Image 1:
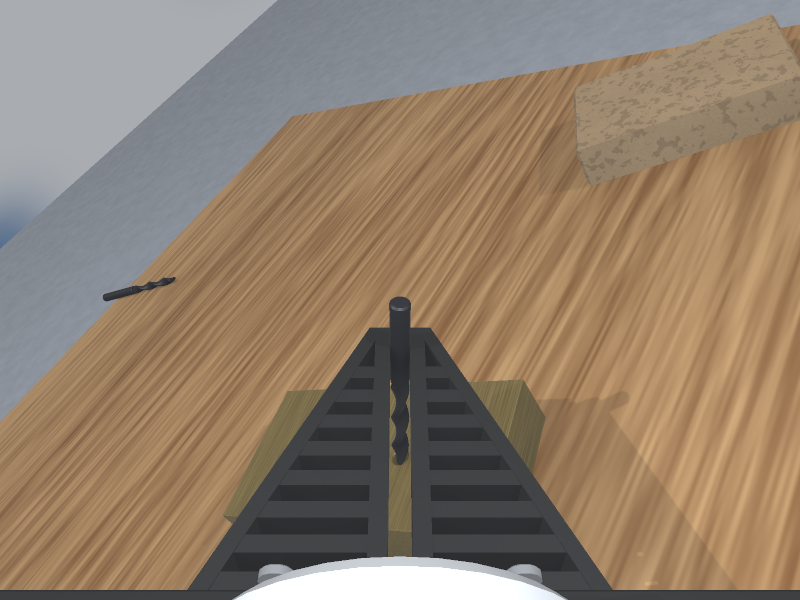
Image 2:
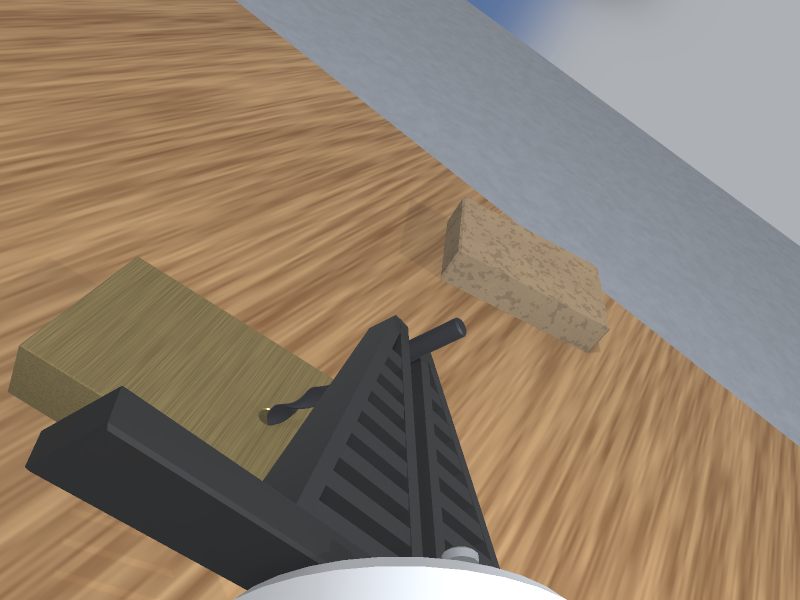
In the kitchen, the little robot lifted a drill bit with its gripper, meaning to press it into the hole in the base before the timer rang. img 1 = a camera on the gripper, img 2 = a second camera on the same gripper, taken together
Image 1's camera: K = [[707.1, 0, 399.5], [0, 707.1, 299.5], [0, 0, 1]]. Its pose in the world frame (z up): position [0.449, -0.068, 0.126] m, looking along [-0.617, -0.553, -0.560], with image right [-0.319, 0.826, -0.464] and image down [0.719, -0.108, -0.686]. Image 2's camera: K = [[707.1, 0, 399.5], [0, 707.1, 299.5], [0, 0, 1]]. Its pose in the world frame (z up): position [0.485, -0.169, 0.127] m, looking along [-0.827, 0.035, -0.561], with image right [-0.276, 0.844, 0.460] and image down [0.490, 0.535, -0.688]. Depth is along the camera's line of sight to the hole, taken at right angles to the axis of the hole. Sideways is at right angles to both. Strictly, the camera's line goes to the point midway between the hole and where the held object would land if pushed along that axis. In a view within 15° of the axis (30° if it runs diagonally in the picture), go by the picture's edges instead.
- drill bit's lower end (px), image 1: (399, 457)
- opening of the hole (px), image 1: (400, 456)
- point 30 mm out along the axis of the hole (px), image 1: (341, 385)
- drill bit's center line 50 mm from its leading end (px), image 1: (399, 319)
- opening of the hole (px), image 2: (268, 416)
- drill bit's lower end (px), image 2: (269, 417)
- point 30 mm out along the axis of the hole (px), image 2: (316, 335)
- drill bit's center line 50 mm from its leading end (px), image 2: (443, 335)
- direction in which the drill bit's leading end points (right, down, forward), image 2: [-0.82, 0.42, 0.39]
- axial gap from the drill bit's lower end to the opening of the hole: 0.6 mm
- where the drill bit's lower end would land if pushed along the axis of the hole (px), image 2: (268, 419)
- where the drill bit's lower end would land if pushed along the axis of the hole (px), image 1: (401, 459)

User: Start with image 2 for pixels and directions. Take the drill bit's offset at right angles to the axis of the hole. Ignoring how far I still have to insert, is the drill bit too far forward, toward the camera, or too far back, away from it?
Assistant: It's too far forward.

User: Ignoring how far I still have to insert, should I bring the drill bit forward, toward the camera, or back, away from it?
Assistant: I should bring it back.

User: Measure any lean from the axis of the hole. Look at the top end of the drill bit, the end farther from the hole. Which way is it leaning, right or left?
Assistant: Right

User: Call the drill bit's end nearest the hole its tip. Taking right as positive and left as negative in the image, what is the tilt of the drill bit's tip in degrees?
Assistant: -27°
